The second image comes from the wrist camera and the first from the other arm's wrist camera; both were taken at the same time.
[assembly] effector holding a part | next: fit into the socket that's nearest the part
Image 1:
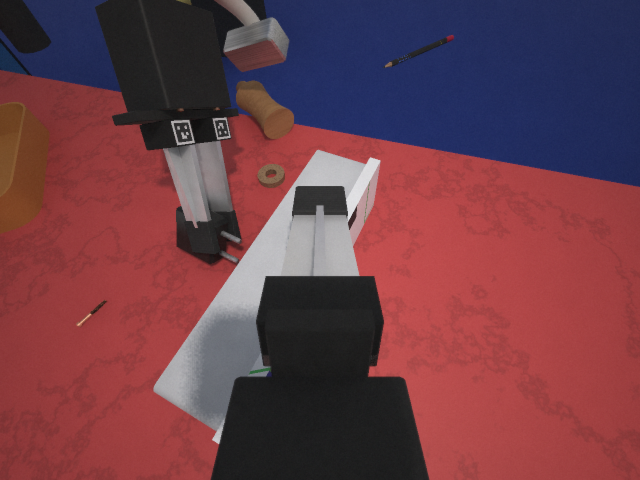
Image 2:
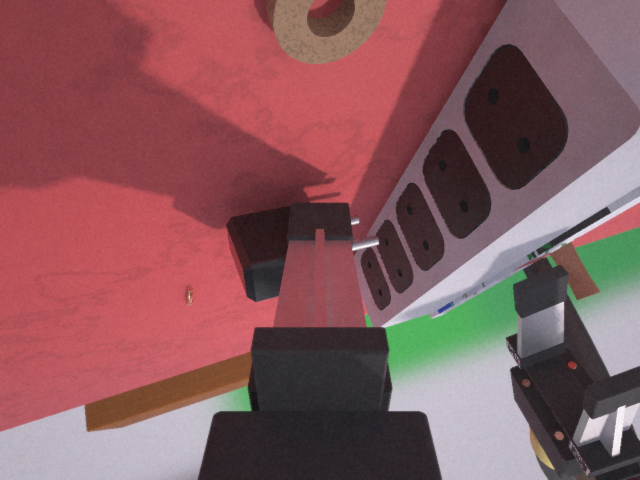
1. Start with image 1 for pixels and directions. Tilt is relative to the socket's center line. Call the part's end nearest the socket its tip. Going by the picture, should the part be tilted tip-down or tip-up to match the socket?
tip-up
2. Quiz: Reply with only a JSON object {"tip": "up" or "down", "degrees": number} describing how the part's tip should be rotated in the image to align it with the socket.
{"tip": "up", "degrees": 3}
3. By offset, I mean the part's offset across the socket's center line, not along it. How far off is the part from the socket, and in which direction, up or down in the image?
3.5 mm down
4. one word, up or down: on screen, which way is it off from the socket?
down
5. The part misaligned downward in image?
Yes
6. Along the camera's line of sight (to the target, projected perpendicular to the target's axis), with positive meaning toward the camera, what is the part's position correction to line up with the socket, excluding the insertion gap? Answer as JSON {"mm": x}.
{"mm": 4.7}
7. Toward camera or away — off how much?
4.7 mm away from the camera.
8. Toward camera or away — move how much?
4.7 mm toward the camera.
